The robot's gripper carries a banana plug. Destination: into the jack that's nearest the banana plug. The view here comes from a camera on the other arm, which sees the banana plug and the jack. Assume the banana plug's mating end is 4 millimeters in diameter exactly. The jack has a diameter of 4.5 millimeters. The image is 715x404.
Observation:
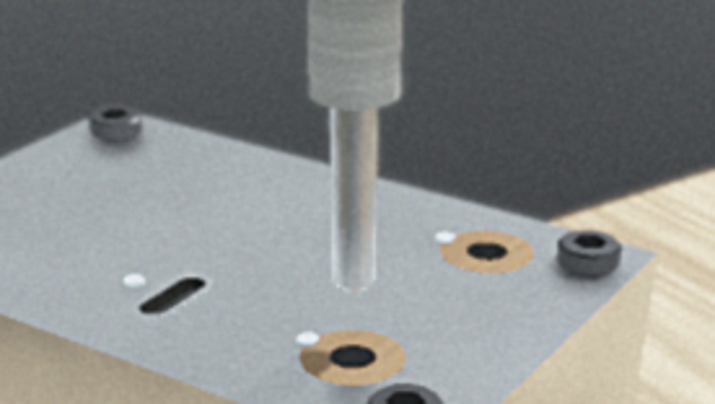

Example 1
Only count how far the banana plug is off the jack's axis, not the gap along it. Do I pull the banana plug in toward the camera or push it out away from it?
Pull it in toward the camera, 4.5 mm.
